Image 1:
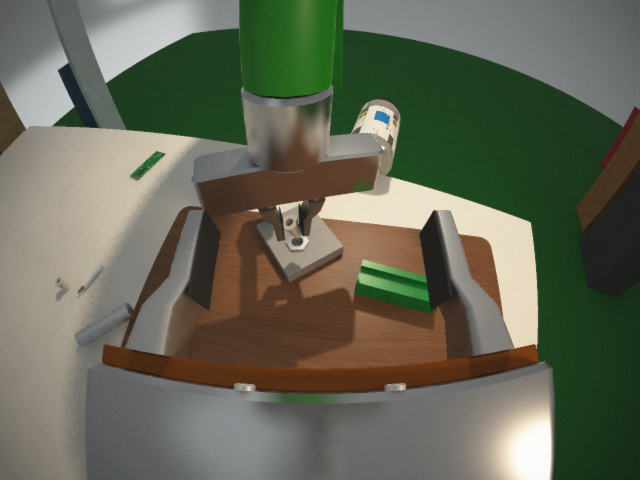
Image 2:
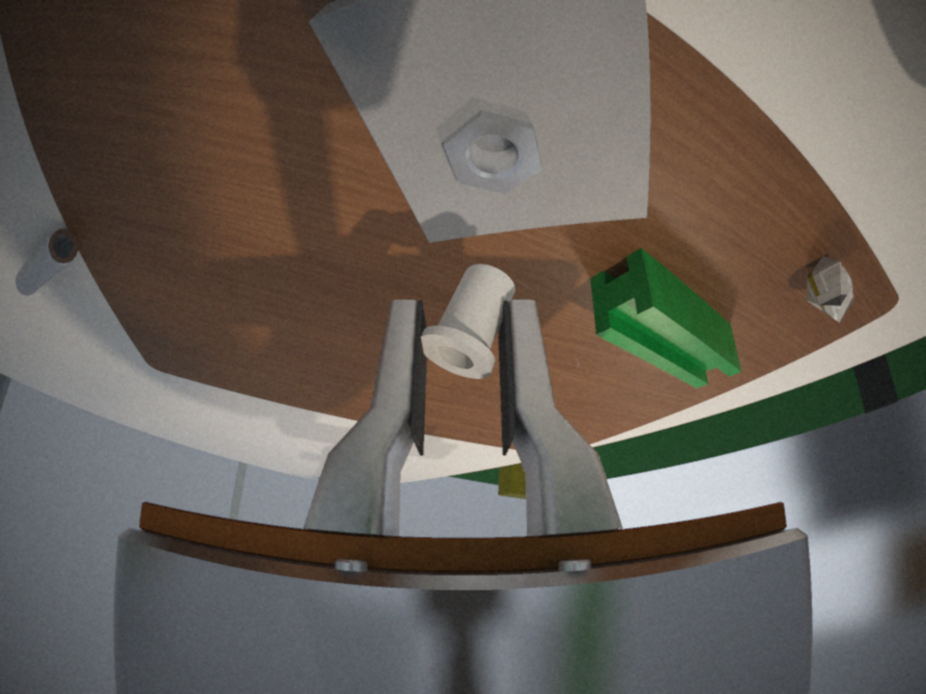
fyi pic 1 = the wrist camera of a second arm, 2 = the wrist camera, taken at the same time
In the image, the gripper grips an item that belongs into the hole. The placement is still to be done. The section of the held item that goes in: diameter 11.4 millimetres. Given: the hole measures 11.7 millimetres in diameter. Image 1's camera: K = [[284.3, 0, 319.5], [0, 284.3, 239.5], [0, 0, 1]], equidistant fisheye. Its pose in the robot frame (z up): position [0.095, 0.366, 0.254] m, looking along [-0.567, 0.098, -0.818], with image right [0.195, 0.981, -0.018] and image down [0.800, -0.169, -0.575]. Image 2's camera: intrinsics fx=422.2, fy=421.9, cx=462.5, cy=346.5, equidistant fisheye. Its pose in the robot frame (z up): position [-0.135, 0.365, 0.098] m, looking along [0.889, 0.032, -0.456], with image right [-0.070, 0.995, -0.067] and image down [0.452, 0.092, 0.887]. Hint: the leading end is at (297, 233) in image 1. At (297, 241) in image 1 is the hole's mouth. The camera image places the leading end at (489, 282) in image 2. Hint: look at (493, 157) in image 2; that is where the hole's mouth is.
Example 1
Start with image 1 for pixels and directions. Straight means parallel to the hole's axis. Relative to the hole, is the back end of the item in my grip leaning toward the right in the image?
No
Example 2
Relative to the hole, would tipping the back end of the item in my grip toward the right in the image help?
Yes
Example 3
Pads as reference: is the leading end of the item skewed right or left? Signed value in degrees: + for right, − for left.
23
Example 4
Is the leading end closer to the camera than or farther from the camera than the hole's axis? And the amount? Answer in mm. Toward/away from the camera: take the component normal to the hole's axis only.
Closer, 11.5 mm
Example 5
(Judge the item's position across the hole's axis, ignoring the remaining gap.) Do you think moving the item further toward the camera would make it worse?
Yes
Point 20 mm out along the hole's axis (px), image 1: (295, 229)
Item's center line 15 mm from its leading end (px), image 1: (291, 224)
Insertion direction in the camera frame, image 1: [0.02, 0.58, 0.82]
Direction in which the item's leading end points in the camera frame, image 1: [0.33, 0.47, 0.82]
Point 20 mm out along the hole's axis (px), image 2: (492, 215)
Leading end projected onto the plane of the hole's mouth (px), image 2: (493, 193)
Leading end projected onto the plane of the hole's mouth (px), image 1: (300, 250)
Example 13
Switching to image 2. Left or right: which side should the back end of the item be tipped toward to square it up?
Right
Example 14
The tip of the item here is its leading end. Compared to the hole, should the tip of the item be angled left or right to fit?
Left.
